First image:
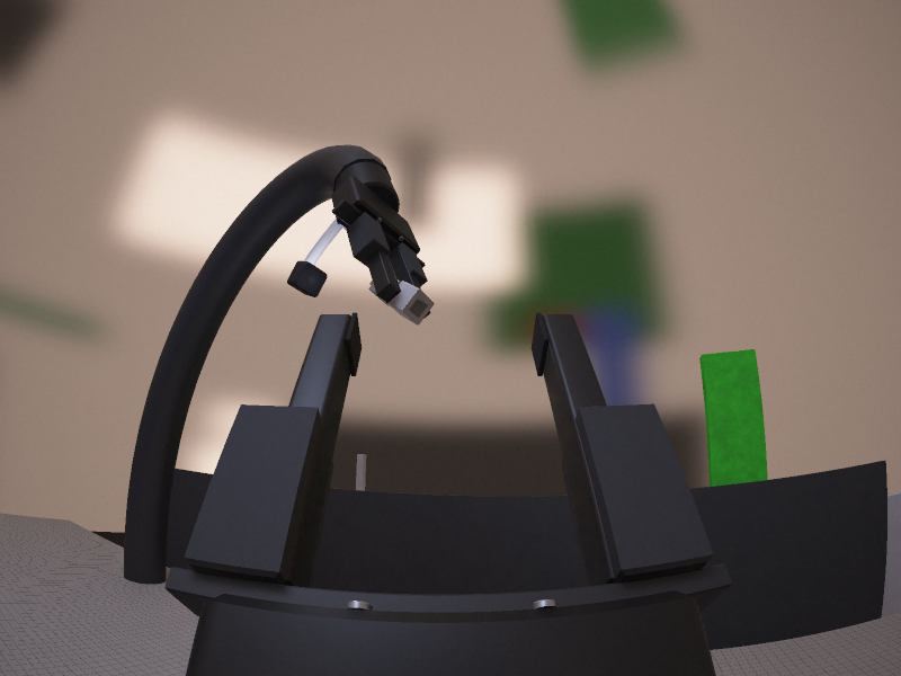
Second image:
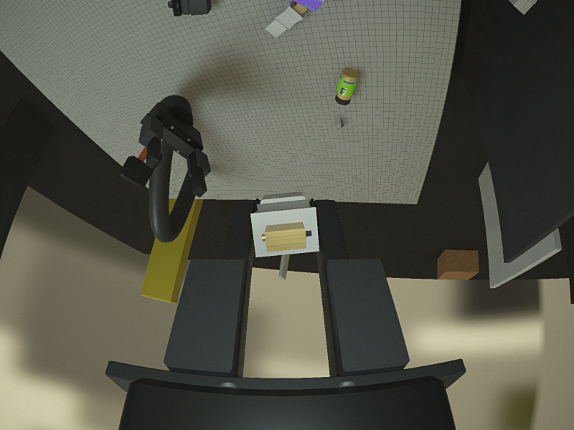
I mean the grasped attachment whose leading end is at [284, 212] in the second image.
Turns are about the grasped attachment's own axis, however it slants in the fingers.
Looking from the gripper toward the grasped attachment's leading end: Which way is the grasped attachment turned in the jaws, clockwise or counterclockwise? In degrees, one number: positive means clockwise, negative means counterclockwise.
-6
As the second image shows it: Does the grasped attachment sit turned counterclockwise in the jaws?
yes
